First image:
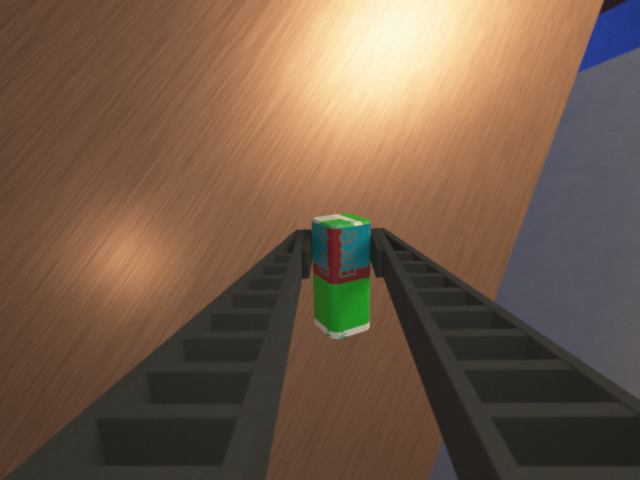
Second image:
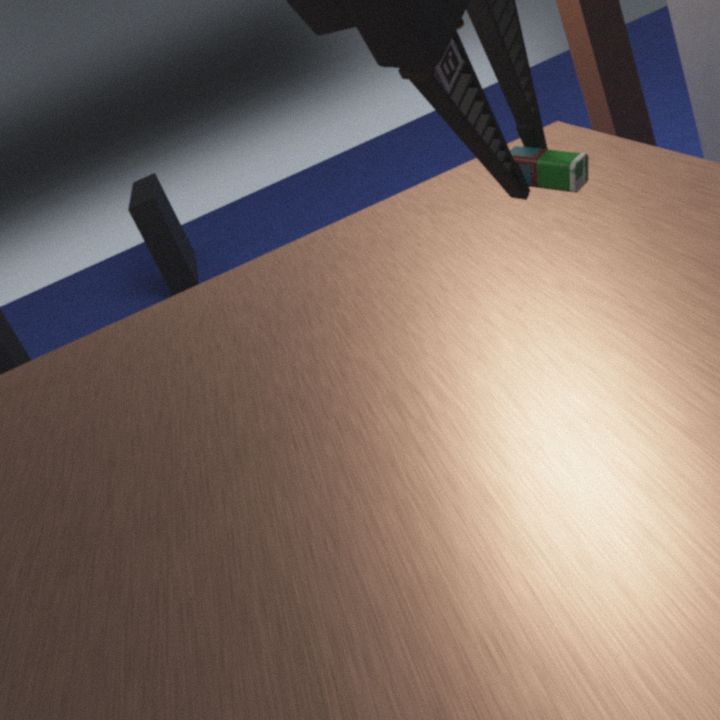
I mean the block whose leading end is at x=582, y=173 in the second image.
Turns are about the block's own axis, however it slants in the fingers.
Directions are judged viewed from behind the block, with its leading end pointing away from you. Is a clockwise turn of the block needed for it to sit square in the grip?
Yes
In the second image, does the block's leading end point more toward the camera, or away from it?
Toward
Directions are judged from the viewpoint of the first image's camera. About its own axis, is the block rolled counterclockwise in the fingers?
Yes
